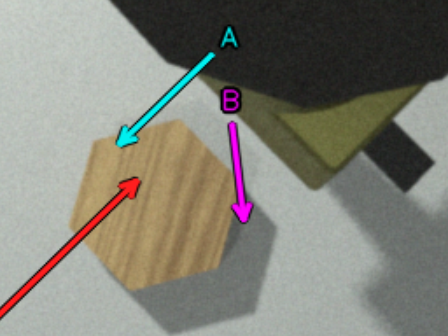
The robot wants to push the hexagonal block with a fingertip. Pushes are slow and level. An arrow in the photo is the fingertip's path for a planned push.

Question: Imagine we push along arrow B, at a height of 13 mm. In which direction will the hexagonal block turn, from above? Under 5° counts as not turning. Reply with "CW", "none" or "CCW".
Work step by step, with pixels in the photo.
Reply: The push goes from [232, 124] to [243, 219].
In the photo, it goes mostly down.
The center of mass is at [157, 205].
The push's line passes right of the center of mass.
Pushing down, right of the center of mass, turns it clockwise.
Answer: CW
